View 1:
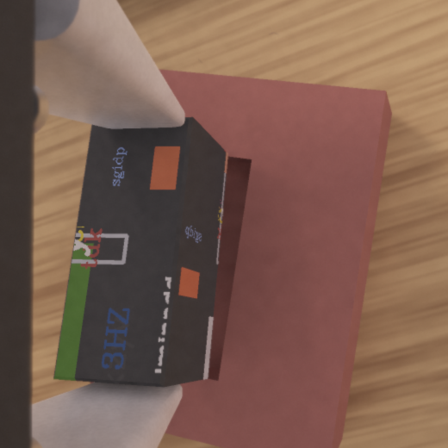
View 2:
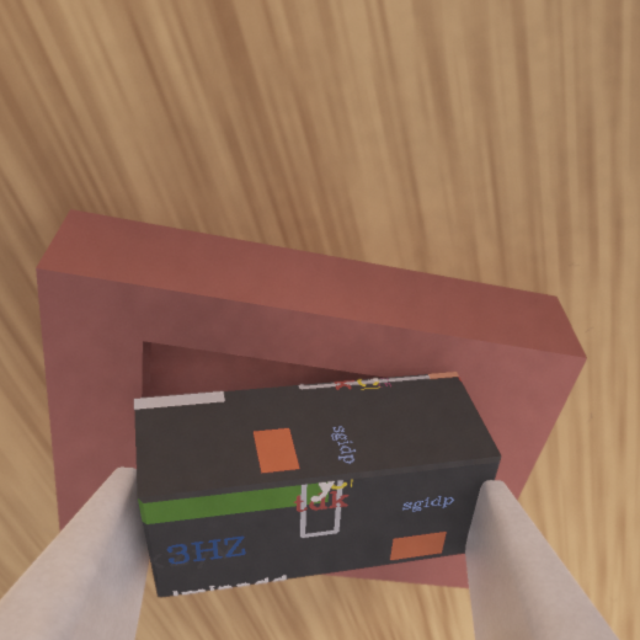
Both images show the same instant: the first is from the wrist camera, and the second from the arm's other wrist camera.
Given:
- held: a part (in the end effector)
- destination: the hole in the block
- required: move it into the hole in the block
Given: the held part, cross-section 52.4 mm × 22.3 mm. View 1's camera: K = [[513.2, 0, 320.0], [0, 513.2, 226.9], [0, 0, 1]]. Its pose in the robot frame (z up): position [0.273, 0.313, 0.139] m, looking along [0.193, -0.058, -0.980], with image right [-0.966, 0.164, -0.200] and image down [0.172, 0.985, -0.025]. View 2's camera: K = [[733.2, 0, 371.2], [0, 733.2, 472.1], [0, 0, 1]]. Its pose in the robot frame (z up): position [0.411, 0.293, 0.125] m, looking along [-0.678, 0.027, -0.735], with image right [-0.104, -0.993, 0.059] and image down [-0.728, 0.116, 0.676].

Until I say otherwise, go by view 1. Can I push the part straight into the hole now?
Not yet. Tilt the part's back end 11 deg toward the bottom of the picture and 3 deg further from the camera, pivoting on its leading end. Turn it 8 deg clockwise, as seen from its back end. Shift the part 0.8 mm toward the bottom of the picture and 1.2 mm nearer to the camera. Then guide it straight in.
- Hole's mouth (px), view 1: (189, 262)
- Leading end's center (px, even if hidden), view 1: (174, 260)
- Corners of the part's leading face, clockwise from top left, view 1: (145, 157), (226, 156), (206, 375), (119, 369)
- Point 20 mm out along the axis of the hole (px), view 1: (146, 266)
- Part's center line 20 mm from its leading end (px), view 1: (130, 245)
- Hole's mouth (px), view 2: (298, 420)
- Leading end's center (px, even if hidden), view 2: (301, 434)
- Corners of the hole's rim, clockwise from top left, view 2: (142, 341), (461, 388), (425, 486), (140, 451)
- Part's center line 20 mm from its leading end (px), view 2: (324, 519)
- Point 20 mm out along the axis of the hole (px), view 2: (296, 499)
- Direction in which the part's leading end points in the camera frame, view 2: [-0.24, -0.69, 0.68]
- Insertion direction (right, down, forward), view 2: [-0.06, -0.68, 0.73]
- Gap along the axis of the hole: 5.3 mm
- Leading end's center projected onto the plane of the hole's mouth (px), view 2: (302, 415)
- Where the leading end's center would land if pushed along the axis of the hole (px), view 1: (184, 259)
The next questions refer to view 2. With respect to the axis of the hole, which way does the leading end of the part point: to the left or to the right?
Left
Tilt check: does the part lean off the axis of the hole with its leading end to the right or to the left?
Left
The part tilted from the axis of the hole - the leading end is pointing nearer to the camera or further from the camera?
Nearer
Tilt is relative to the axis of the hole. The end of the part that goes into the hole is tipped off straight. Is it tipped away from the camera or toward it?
toward
